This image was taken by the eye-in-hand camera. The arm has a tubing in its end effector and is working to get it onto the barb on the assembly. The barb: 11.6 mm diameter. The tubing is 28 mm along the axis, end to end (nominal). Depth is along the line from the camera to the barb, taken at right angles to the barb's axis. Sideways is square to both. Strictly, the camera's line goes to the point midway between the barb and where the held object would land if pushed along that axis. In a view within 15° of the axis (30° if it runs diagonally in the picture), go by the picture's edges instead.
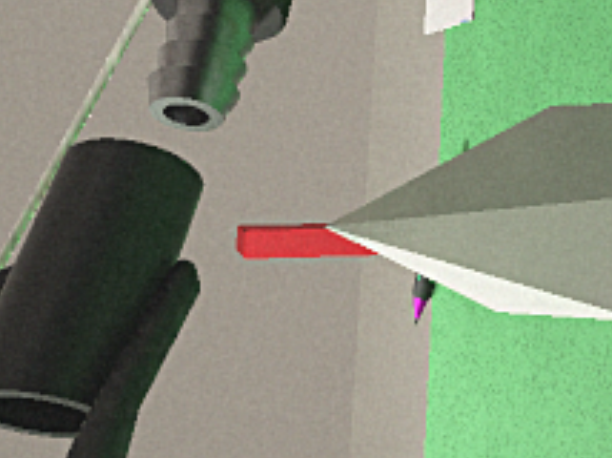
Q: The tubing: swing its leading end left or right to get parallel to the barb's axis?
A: Left
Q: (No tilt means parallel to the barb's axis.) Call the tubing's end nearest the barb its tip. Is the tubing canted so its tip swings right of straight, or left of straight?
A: Right
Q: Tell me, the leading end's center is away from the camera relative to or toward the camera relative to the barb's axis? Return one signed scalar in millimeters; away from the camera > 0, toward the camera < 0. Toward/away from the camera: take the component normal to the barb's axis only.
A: -5.3
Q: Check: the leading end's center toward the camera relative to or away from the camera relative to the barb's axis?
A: Toward
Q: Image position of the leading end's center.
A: (136, 171)
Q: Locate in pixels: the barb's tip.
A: (186, 115)
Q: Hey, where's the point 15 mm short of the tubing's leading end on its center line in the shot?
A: (86, 292)
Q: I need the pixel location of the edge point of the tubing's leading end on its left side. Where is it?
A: (65, 153)
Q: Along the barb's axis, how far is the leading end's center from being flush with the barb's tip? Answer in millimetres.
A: 11.2 mm
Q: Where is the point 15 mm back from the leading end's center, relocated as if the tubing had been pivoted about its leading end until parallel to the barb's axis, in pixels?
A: (94, 295)
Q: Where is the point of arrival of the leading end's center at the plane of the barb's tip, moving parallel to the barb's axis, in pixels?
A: (162, 89)
